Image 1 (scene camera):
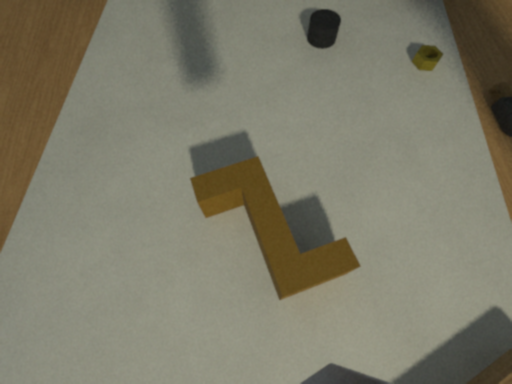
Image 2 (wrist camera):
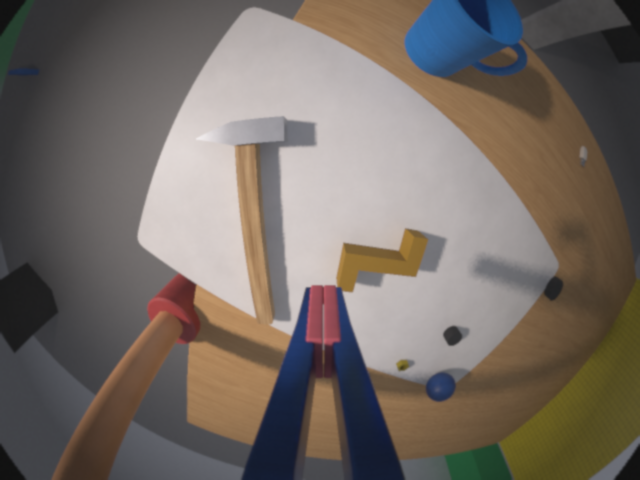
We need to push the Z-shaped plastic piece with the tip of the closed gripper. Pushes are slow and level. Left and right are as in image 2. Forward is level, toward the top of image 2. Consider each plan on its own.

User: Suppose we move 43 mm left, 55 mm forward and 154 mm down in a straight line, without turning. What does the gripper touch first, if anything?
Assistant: The table

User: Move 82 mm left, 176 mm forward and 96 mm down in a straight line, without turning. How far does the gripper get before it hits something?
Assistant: All the way

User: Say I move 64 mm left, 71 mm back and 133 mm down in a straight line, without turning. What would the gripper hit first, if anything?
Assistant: The hammer

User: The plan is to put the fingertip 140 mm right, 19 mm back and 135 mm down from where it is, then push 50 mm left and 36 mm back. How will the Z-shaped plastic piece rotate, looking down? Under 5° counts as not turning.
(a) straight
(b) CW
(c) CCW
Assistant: b

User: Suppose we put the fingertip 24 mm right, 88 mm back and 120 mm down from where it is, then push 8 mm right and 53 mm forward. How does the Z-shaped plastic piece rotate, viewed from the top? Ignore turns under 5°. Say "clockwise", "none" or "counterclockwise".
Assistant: clockwise

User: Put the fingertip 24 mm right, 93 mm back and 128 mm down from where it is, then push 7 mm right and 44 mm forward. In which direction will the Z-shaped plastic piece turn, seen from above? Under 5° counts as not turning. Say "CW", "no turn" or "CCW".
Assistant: CW

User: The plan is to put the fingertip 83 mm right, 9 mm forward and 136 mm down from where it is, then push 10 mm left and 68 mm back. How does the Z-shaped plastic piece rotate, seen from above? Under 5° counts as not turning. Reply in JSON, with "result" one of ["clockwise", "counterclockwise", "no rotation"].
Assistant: {"result": "clockwise"}
